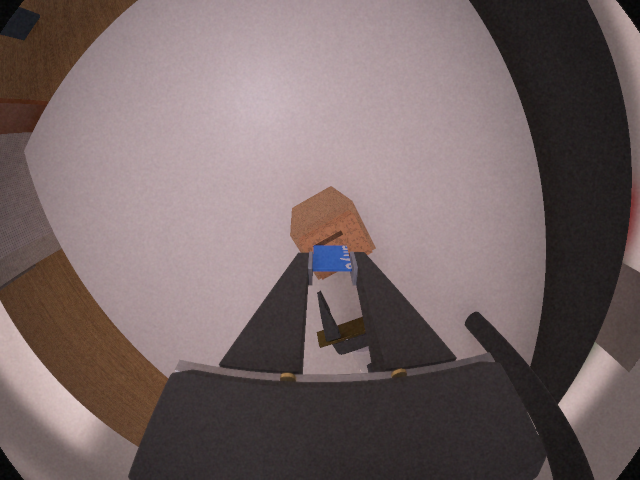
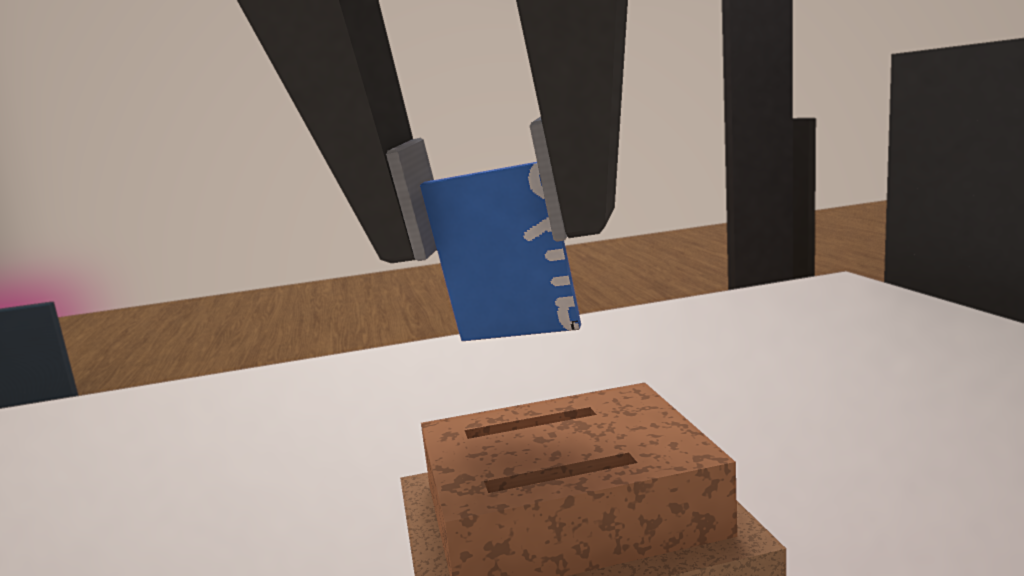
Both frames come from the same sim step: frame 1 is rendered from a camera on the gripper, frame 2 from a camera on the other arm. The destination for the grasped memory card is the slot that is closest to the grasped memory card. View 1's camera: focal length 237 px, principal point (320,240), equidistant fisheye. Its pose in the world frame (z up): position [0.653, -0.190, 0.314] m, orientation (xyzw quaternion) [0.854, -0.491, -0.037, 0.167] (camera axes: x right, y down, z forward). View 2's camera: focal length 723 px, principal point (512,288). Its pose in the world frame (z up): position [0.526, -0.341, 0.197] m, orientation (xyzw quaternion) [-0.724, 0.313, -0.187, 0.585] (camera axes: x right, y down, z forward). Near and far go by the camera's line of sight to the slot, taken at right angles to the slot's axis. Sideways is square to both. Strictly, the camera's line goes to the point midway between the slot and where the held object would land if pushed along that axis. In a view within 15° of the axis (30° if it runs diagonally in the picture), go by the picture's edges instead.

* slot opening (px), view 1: (328,240)
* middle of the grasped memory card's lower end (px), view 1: (330,246)
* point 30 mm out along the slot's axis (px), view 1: (333,254)
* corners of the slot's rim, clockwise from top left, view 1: (312,246), (341,230), (343,234), (315,250)
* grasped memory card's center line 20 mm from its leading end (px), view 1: (331,260)
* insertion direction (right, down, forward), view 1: [-0.10, -0.32, 0.94]
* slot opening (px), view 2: (530,422)
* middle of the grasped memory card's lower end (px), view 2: (520,334)
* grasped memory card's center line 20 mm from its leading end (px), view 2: (497,235)
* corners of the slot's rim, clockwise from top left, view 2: (464,430), (590,407), (596,414), (467,438)
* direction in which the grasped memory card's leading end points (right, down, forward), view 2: [0.22, 0.93, 0.31]
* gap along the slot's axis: 18.0 mm
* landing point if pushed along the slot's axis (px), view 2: (528,419)
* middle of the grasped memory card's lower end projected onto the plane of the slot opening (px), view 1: (327,238)
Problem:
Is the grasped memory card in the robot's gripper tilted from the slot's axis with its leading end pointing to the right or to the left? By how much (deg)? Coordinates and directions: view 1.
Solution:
7° right
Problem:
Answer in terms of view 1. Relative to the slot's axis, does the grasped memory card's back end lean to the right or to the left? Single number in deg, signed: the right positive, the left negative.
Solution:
-7
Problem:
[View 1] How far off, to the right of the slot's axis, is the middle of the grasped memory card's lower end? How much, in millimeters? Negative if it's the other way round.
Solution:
-0.3
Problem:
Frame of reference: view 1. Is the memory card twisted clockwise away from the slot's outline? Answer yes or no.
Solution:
Yes
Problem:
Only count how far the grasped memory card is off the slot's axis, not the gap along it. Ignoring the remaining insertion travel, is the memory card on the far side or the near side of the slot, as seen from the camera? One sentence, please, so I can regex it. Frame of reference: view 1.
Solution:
It is on the near side.
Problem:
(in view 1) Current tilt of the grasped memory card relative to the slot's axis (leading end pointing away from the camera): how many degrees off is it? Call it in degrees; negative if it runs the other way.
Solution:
-3
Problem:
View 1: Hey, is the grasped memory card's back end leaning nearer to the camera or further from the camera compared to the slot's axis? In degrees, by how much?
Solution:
3° further
